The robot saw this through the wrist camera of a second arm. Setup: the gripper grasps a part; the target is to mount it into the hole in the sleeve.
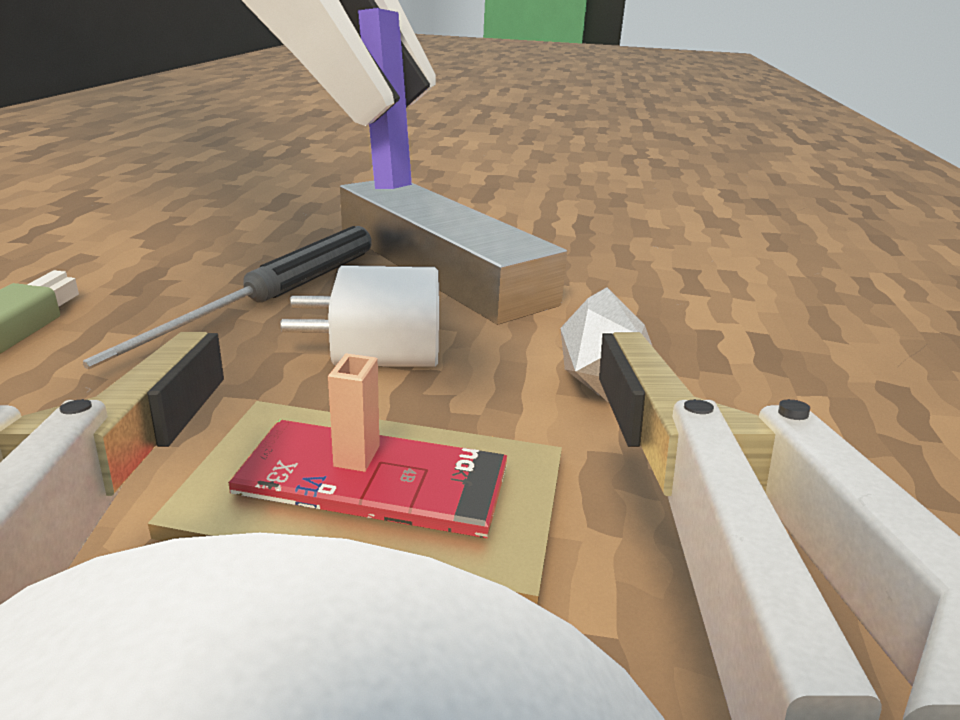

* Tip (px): x=393, y=186
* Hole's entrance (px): x=353, y=365
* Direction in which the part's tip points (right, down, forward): [0.05, 0.95, 0.32]
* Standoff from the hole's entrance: 45 mm
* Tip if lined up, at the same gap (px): x=345, y=175
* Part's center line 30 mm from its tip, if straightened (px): x=392, y=18
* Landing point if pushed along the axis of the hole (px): x=395, y=382
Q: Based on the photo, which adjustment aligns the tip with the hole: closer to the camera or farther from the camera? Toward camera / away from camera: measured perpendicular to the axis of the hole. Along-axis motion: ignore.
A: Farther
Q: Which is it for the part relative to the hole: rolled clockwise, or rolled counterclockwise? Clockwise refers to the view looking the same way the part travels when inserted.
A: Clockwise
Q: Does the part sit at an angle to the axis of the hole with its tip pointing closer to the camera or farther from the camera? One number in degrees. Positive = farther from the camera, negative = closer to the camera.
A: -10.3
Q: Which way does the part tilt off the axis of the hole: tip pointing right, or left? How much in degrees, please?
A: Right, 4.0 deg
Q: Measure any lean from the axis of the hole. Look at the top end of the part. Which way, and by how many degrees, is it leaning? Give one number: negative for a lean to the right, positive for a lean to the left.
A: +4.0°
